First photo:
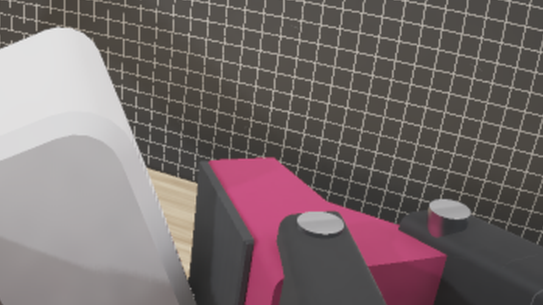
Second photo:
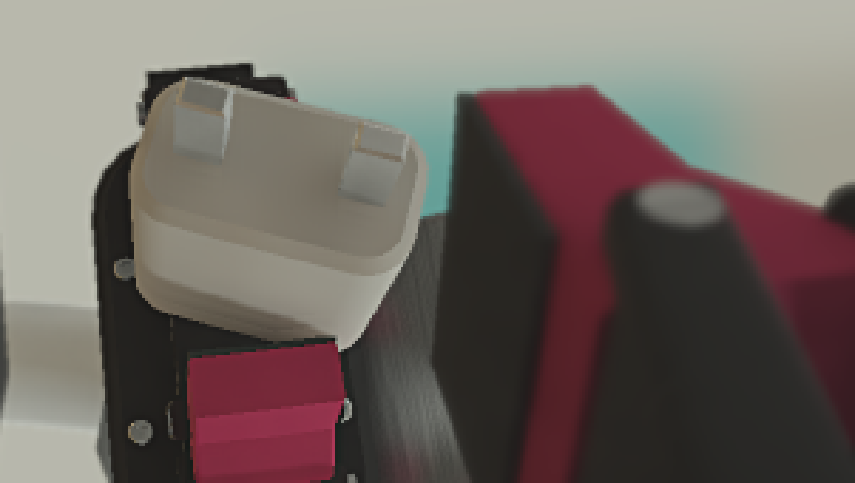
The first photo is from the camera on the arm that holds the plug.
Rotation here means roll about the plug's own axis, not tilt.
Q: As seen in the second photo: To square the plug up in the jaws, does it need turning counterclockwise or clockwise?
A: Counterclockwise
